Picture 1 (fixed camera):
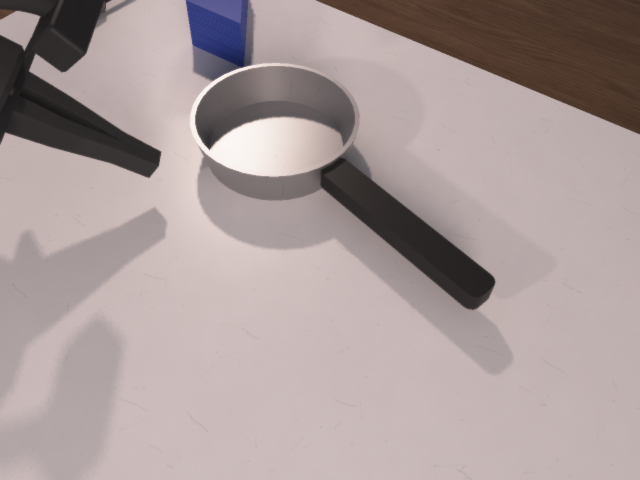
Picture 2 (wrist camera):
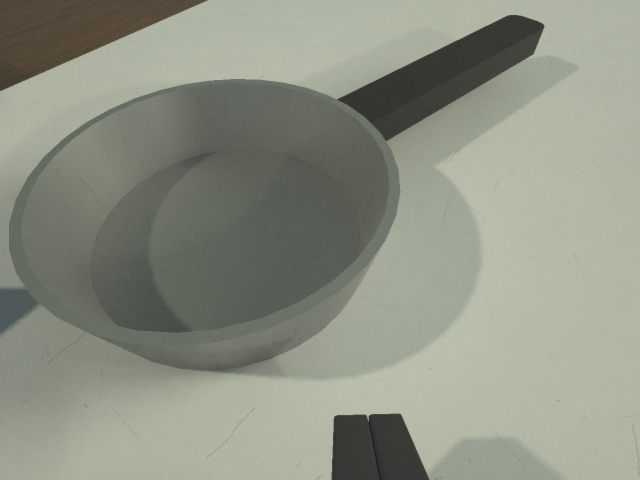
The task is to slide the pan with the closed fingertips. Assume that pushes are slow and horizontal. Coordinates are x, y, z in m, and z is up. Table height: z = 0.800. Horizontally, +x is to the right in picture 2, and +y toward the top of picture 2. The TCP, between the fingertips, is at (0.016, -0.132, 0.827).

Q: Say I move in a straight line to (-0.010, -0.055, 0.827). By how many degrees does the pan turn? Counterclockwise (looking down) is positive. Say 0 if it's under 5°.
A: 0

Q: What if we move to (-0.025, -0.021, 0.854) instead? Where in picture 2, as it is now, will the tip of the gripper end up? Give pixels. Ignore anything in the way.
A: (228, 70)

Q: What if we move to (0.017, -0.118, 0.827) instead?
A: (367, 380)
